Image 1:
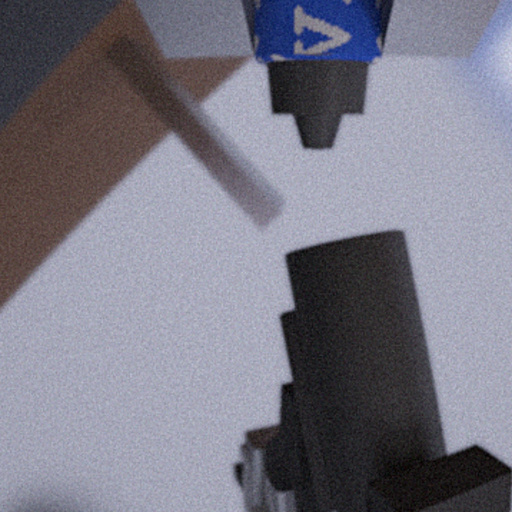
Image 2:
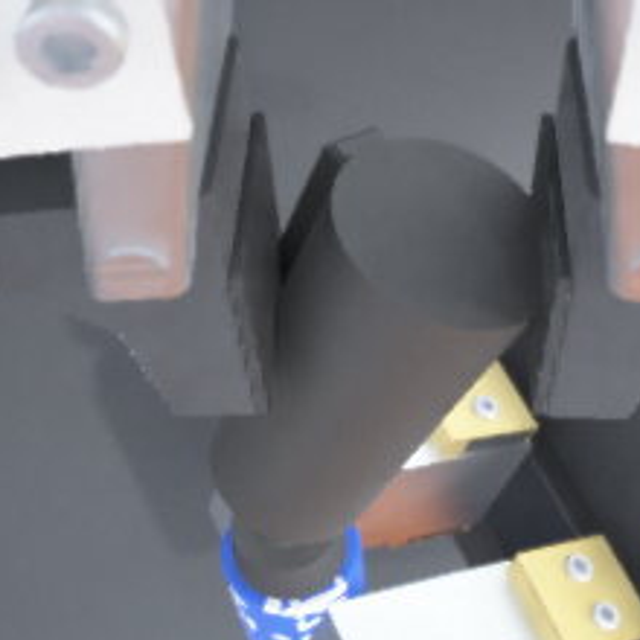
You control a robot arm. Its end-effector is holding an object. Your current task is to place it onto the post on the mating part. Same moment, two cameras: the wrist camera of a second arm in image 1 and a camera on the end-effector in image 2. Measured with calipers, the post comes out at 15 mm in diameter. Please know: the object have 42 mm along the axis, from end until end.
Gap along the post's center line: 14 mm
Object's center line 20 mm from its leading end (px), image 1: (370, 374)
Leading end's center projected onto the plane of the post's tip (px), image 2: (304, 523)
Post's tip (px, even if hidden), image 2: (280, 502)
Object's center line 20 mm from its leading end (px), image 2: (353, 371)
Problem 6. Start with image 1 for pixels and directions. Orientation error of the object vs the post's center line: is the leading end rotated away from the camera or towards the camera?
Away
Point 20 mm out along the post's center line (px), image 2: (259, 411)
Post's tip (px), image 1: (317, 148)
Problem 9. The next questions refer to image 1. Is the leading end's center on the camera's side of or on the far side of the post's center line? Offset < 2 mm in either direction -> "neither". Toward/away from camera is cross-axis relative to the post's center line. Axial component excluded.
neither
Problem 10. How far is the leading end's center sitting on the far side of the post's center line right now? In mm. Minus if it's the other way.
-1
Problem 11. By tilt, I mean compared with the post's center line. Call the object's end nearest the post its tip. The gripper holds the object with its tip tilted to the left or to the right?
The tip is tilted to the left.
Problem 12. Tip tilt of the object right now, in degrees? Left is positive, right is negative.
+12°
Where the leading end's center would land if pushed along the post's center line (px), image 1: (344, 149)
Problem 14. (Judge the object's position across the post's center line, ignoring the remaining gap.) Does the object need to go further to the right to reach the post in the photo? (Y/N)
N
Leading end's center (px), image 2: (293, 465)
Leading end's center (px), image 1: (344, 242)
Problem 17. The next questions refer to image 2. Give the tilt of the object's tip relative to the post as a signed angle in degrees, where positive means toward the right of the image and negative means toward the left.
-20°
